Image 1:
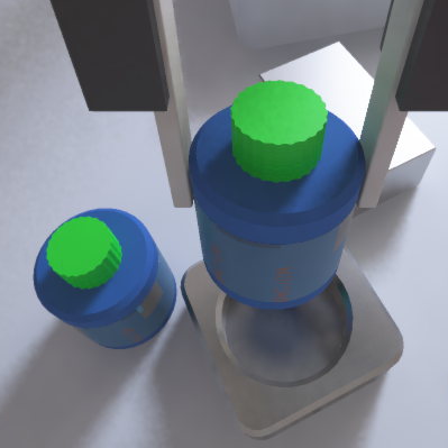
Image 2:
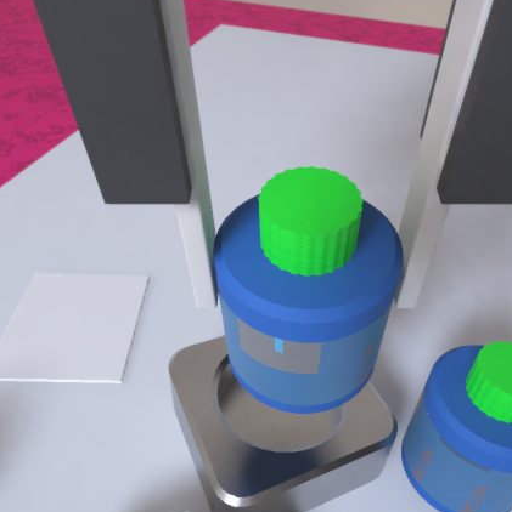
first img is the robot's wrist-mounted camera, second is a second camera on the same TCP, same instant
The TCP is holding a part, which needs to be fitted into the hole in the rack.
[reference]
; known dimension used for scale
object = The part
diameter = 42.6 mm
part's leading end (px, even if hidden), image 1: (270, 248)
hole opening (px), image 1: (283, 312)
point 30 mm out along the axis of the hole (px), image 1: (283, 285)
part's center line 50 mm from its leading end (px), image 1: (277, 132)
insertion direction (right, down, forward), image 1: [0.06, 0.53, 0.85]
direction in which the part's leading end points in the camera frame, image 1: [0.00, 0.65, 0.76]
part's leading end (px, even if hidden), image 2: (301, 348)
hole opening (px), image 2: (282, 387)
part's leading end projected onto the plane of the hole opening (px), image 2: (292, 414)
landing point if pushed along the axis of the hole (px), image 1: (273, 284)

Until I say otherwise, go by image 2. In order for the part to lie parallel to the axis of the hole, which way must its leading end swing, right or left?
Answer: left

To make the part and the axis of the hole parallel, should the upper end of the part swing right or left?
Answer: right

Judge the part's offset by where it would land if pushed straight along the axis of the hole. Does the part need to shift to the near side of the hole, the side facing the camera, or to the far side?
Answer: far

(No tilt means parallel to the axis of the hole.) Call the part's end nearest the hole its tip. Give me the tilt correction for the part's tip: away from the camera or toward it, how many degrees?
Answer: Toward the camera, 8.9°

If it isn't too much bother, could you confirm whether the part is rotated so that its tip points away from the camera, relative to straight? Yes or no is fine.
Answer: Yes

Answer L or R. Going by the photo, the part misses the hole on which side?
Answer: R

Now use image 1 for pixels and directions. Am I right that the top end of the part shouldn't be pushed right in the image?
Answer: Yes

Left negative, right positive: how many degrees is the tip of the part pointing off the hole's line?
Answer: -3.5°
